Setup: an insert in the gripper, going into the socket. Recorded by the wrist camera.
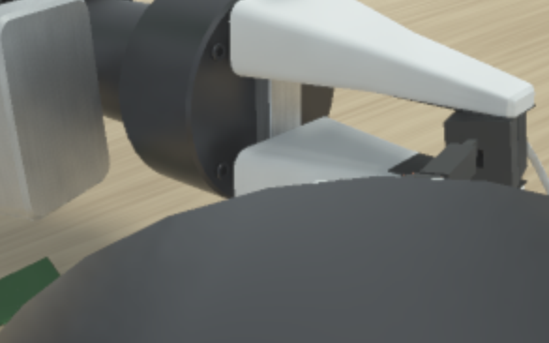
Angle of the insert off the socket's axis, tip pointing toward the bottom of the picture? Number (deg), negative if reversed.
1

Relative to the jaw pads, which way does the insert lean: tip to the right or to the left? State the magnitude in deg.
Right, 22 deg

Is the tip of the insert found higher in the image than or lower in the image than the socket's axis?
Higher

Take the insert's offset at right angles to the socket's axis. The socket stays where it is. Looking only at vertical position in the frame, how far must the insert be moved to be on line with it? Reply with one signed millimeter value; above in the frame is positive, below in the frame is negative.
-4 mm

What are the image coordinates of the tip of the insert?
(472, 147)

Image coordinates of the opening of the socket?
(478, 158)

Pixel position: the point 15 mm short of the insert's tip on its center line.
(453, 167)

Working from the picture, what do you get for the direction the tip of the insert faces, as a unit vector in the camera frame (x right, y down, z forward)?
[0.43, -0.25, 0.87]

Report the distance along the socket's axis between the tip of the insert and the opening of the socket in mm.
5 mm

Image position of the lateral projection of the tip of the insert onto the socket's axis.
(473, 165)

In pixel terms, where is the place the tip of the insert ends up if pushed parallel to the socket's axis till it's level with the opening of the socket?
(477, 141)
